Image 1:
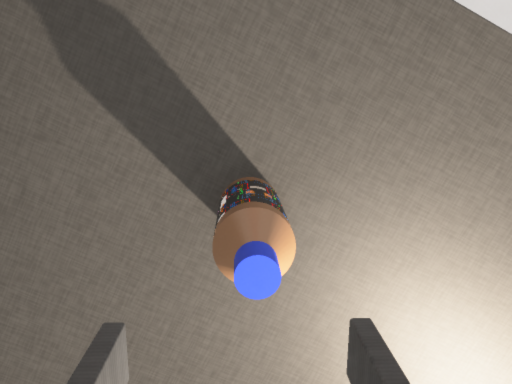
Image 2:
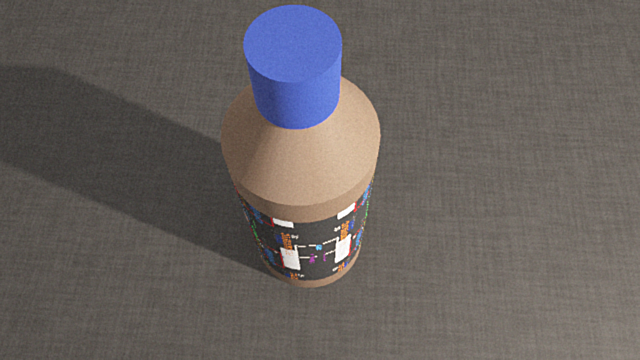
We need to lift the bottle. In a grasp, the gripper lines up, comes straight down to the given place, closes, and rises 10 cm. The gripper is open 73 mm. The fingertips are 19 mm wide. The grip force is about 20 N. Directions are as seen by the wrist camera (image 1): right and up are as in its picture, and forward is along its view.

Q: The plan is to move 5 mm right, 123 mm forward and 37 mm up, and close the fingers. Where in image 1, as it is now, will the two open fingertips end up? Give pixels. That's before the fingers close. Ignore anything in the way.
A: (196, 216) and (311, 215)

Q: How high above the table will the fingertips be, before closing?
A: 139 mm

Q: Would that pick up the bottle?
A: No.

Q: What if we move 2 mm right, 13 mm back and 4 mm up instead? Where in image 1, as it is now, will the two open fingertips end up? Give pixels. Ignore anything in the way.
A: (119, 354) and (363, 349)

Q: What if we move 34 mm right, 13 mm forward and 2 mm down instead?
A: (233, 344) and (432, 340)

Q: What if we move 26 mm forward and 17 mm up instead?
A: (148, 281) and (332, 278)

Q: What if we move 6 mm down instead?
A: (127, 369) and (347, 364)

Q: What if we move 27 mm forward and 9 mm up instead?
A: (149, 302) and (332, 299)

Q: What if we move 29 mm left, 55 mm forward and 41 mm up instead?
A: (102, 215) and (259, 214)

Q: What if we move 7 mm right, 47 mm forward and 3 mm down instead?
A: (176, 317) and (339, 314)

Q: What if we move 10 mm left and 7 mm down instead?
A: (95, 374) and (316, 368)
